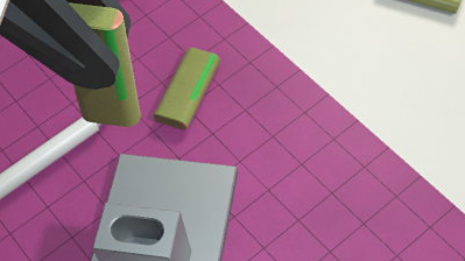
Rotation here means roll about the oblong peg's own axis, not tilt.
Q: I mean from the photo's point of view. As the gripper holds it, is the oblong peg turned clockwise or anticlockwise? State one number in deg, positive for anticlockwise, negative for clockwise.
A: 0
